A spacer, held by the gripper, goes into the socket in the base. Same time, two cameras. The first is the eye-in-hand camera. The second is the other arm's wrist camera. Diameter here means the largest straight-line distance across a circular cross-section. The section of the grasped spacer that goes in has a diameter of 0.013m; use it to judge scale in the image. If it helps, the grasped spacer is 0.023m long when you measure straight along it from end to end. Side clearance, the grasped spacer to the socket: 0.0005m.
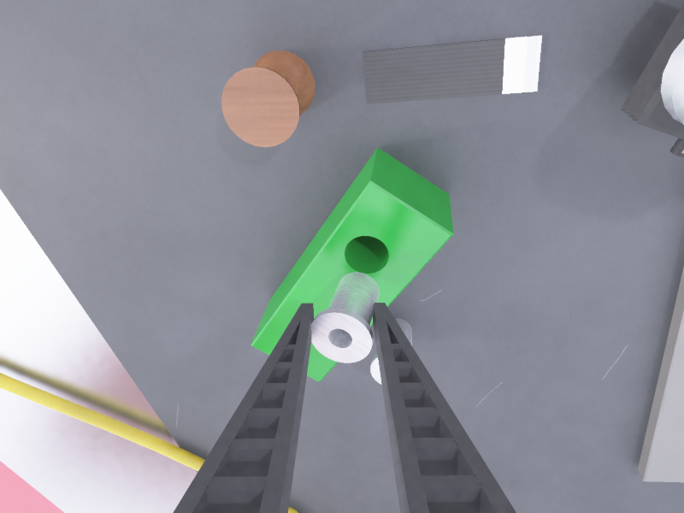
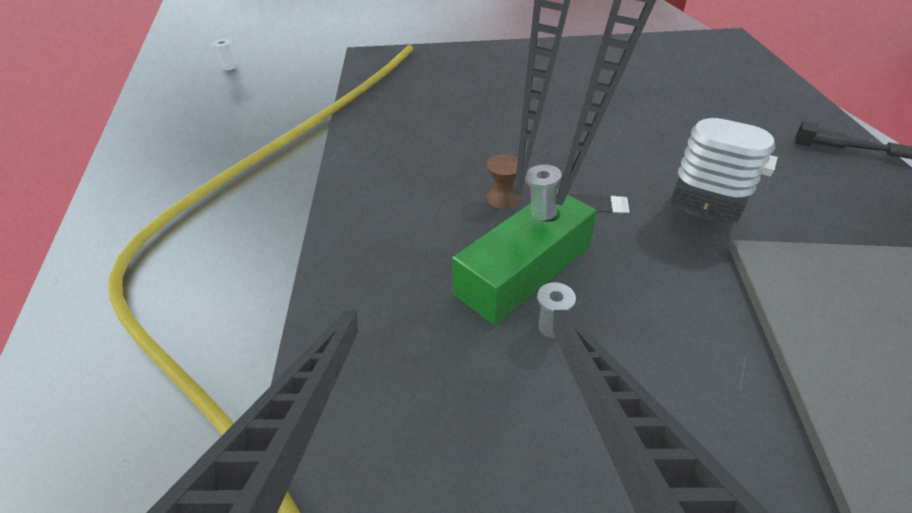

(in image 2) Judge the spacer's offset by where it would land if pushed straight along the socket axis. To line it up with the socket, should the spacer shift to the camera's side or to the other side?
the other side

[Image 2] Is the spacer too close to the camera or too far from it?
Too close
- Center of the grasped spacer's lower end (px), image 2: x=544, y=212
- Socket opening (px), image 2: x=547, y=213
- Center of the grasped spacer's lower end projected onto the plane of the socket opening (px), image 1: x=361, y=276
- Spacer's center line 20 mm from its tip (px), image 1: x=343, y=331
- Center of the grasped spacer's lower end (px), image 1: x=359, y=289
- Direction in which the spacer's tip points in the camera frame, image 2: [0.14, 0.73, 0.67]
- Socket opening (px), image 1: x=366, y=255
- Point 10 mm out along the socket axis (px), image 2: x=549, y=198

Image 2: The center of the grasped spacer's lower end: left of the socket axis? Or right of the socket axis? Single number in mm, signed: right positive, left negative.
-2

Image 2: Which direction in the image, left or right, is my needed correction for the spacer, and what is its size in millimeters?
Right, 2 mm

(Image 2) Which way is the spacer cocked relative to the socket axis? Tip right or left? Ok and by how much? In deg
Right, 6.6 deg

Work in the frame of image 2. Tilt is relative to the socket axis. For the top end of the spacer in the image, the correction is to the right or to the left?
right
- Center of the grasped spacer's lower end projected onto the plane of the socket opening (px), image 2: x=542, y=223
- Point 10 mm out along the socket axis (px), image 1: x=363, y=273
